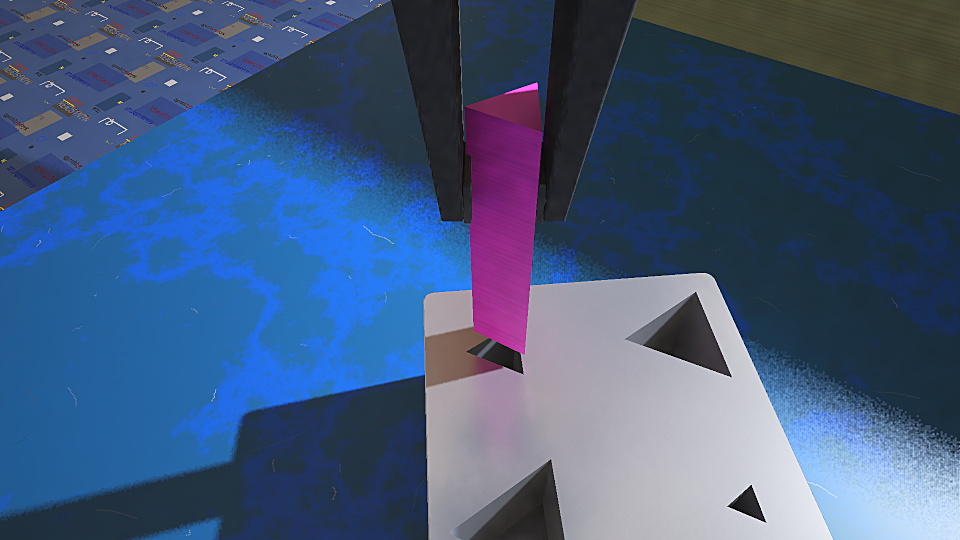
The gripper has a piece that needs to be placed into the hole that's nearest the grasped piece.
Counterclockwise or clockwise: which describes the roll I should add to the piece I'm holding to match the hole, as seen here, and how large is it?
Counterclockwise, 5°.
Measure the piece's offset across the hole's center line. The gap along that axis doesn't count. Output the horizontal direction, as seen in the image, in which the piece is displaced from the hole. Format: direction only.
right
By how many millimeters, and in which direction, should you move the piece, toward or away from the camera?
4.5 mm toward the camera
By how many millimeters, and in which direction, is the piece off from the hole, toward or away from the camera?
4.5 mm away from the camera
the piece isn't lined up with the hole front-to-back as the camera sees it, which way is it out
back, away from the camera
